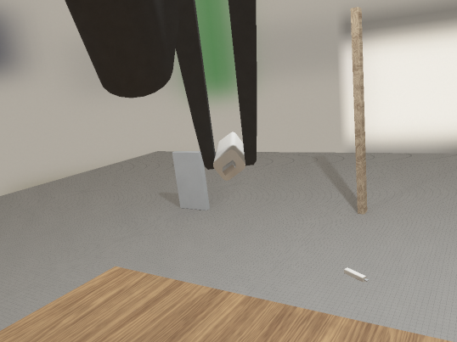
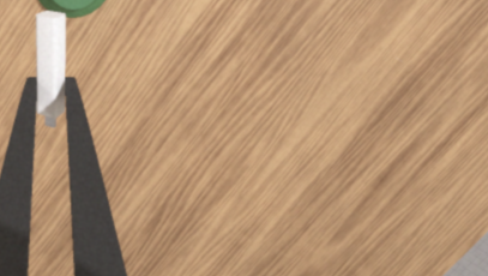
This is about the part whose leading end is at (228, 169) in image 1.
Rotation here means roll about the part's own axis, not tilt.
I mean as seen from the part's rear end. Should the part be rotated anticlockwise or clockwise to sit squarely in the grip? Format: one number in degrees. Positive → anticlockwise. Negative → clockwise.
+31.1

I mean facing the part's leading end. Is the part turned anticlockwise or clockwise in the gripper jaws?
Anticlockwise

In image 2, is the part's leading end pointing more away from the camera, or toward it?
Away

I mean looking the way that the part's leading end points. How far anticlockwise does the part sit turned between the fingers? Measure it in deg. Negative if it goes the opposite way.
-31.1
